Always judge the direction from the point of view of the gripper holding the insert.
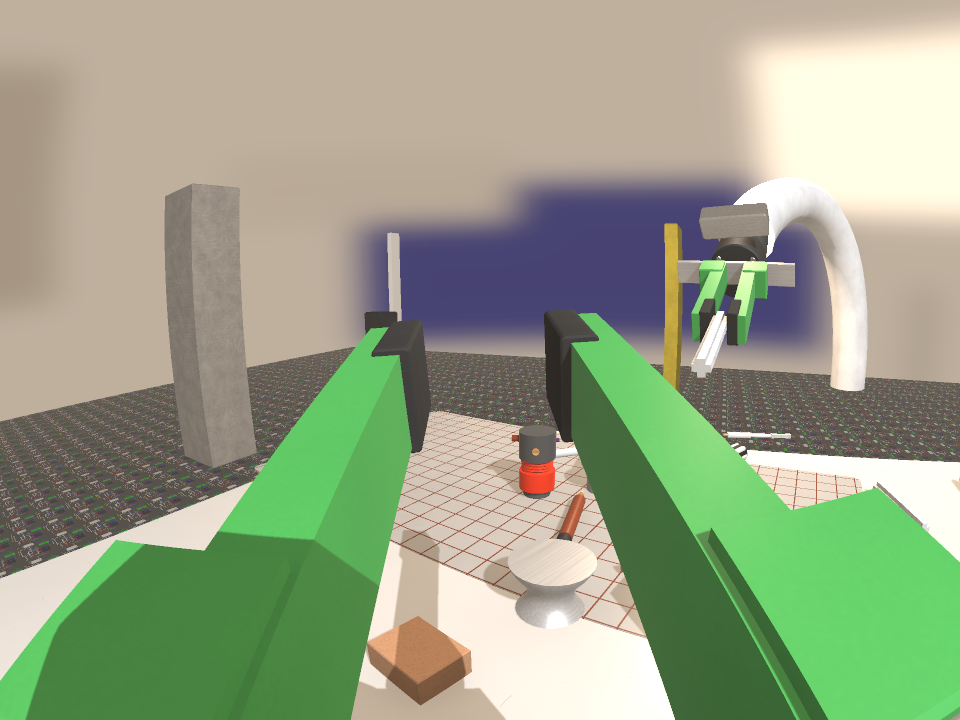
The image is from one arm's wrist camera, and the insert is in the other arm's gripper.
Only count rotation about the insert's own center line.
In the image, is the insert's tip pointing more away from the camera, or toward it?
Toward
